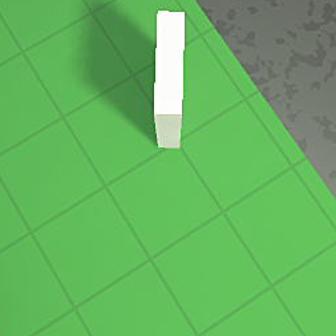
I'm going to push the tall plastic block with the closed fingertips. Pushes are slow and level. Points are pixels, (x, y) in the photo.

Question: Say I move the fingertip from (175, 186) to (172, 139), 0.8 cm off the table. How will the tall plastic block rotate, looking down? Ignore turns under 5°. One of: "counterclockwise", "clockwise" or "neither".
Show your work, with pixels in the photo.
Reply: In the photo, it goes mostly up.
The center of mass is at (169, 87). Projected to the push's height, it's at (170, 102).
The push's line passes through the center of mass.
Pushing up, through the center of mass, slides it with almost no turn.
Answer: neither
